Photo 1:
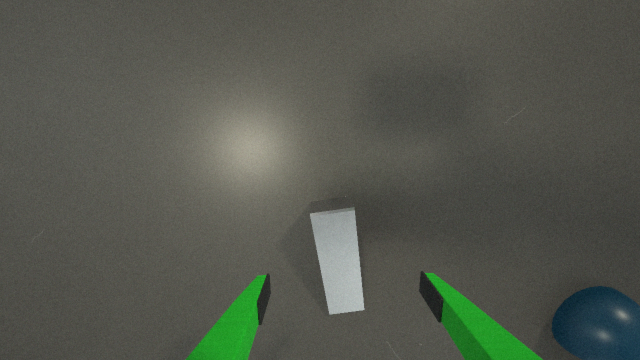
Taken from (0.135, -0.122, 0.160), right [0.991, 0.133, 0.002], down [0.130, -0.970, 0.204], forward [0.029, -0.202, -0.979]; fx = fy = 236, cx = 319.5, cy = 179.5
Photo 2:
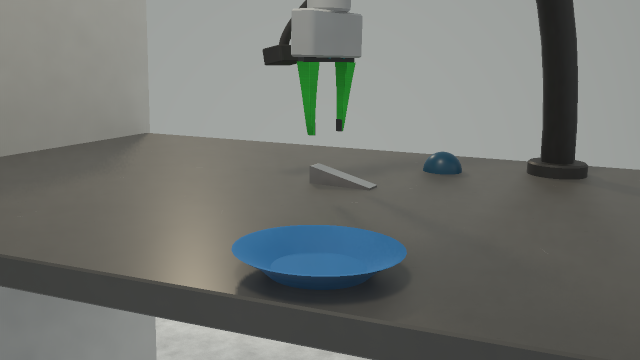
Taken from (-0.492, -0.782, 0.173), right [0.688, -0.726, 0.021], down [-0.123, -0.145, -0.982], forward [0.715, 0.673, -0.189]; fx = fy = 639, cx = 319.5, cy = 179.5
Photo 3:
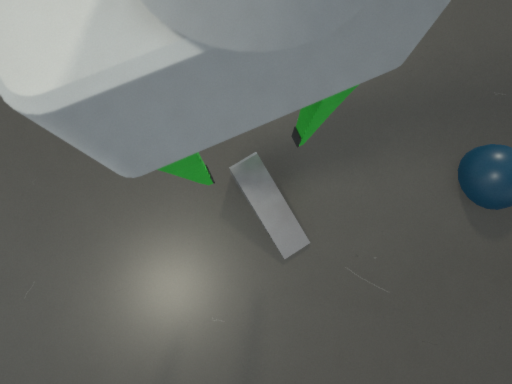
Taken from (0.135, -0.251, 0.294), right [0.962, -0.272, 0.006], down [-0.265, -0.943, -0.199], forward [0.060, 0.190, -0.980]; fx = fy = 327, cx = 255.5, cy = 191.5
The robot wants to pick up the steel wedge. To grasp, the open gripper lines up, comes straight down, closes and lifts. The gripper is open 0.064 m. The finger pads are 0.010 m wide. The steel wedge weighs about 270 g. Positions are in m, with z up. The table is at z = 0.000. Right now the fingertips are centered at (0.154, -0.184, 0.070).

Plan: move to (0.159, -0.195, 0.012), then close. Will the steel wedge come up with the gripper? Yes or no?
Yes

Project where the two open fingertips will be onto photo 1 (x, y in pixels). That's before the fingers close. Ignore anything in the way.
(293, 244) and (387, 243)

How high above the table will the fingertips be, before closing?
0.012 m

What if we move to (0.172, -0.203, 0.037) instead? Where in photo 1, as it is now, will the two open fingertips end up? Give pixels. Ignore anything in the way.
(308, 280) and (418, 278)

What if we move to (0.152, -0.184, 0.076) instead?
(261, 292) and (420, 289)

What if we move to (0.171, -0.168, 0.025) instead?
(315, 216) and (421, 214)

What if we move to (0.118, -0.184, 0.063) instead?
(194, 264) and (335, 262)
